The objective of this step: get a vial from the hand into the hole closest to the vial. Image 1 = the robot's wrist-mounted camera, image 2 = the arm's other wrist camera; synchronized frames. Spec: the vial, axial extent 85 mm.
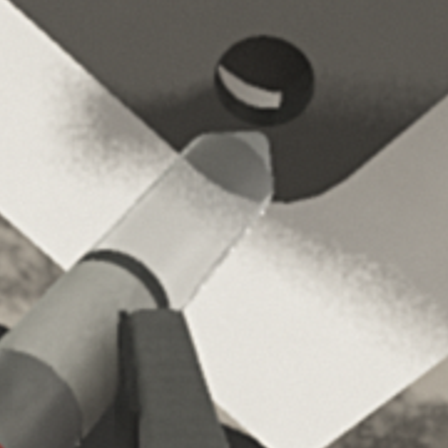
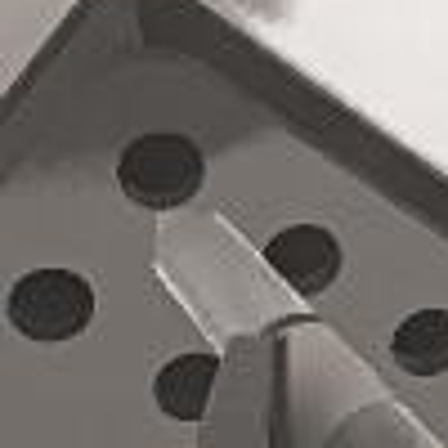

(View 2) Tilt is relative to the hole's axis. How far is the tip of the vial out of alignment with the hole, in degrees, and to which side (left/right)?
17 degrees, left
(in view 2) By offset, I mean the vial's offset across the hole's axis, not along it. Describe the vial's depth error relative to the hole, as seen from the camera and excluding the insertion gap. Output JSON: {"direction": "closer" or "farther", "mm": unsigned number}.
{"direction": "closer", "mm": 0.7}
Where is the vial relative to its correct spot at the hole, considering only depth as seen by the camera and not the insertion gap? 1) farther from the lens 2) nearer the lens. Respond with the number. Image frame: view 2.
2
